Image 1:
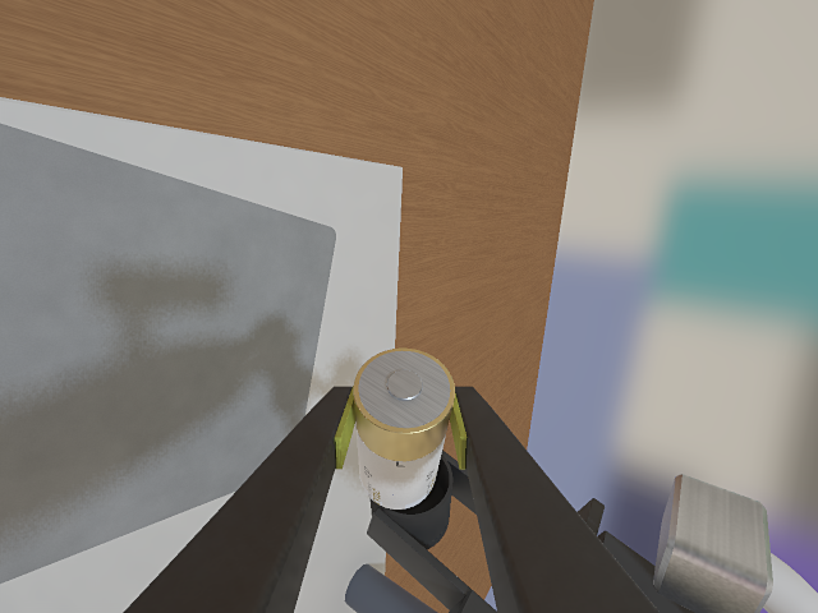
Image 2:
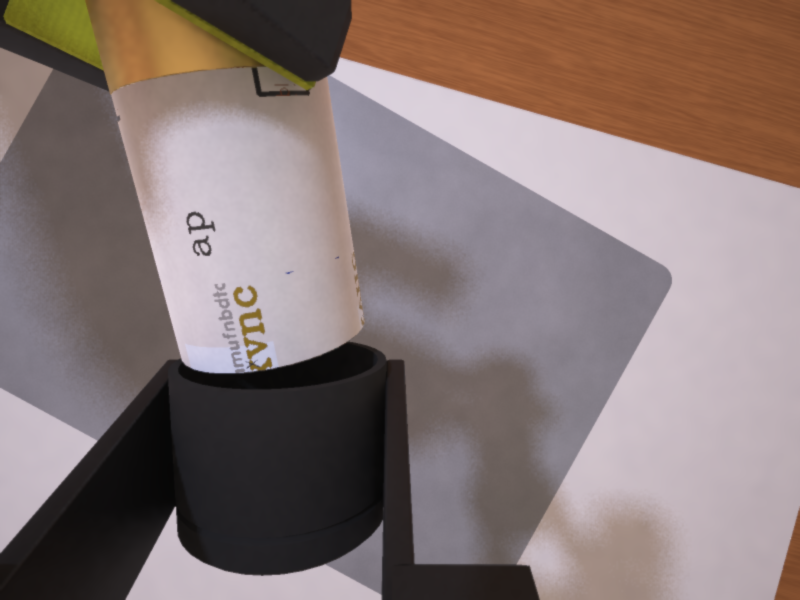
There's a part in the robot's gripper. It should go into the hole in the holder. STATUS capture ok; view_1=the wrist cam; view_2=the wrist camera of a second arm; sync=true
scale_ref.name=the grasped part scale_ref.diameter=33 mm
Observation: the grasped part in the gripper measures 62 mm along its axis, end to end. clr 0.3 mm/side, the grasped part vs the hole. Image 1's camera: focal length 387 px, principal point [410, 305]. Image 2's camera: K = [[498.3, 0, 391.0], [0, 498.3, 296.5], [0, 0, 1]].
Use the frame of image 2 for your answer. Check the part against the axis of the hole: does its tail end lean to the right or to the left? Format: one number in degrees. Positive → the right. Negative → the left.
-9
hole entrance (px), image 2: [281, 359]
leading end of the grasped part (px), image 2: [276, 335]
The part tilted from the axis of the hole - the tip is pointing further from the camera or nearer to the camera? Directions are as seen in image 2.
further
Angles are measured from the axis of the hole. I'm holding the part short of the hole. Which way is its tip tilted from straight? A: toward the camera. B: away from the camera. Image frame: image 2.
B
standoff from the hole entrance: 3 mm
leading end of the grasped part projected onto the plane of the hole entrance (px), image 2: [276, 352]
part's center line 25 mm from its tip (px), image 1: [400, 440]
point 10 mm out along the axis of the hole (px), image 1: [410, 461]
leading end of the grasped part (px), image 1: [397, 469]
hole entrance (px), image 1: [410, 476]
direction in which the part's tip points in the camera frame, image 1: [-0.06, 0.73, 0.68]
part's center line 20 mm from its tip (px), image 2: [253, 227]
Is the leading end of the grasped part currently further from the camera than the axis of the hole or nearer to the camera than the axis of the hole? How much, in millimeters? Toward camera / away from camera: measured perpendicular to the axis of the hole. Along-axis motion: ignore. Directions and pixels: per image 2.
6 mm further
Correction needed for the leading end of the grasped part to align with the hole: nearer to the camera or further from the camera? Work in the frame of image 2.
nearer
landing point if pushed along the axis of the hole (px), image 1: [398, 473]
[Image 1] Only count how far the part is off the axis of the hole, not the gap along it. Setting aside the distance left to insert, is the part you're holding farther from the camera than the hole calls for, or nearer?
Farther
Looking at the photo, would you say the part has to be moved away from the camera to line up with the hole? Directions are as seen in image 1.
No
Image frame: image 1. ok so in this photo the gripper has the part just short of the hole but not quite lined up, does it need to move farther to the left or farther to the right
farther to the right
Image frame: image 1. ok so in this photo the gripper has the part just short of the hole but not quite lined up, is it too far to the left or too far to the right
too far to the left
